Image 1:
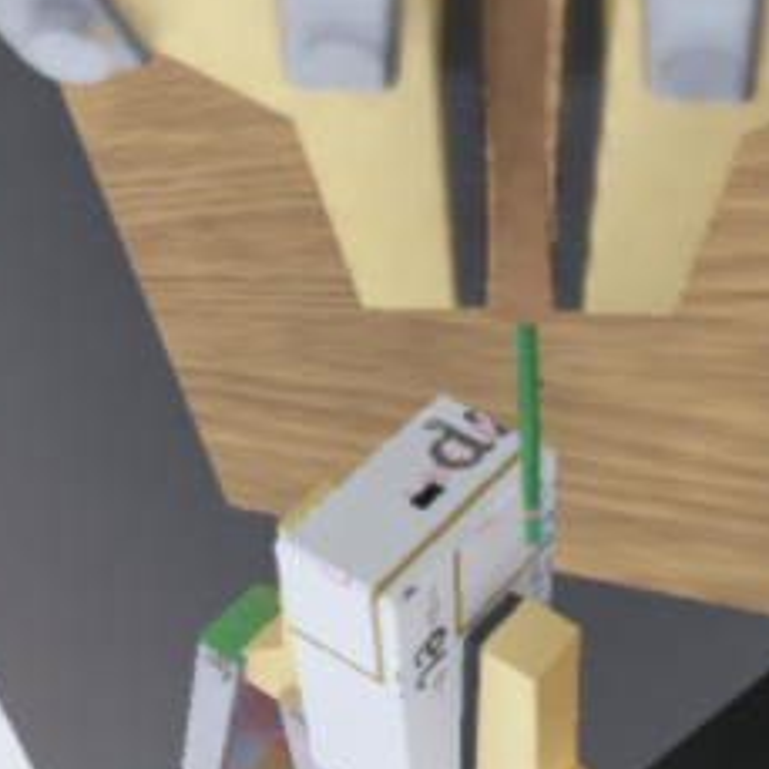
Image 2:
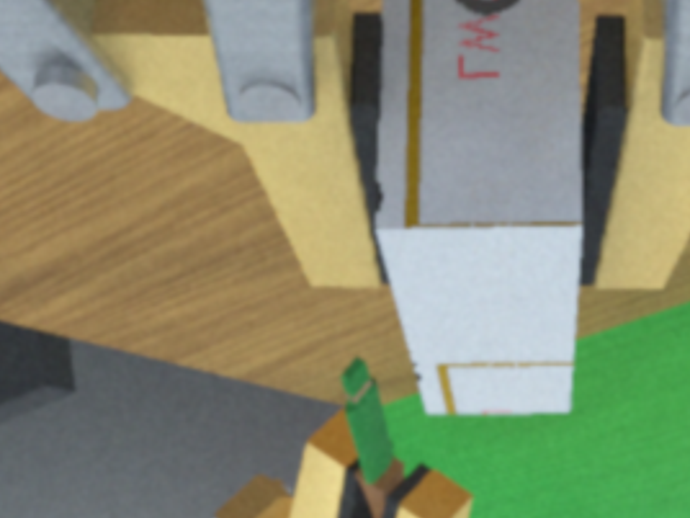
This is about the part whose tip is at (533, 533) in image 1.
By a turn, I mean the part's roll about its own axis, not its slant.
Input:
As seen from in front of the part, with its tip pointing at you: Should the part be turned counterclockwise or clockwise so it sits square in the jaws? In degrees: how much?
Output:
0°
